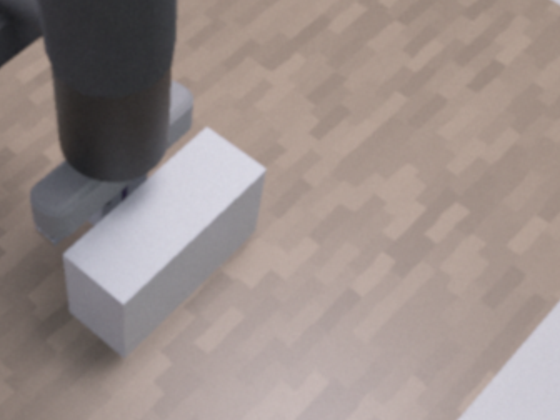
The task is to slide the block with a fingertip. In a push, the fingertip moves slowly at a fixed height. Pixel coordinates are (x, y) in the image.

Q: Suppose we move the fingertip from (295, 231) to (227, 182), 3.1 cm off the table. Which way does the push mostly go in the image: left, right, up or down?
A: left

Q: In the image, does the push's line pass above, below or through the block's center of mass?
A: Above it

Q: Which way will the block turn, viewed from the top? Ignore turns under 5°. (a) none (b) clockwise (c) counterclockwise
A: c
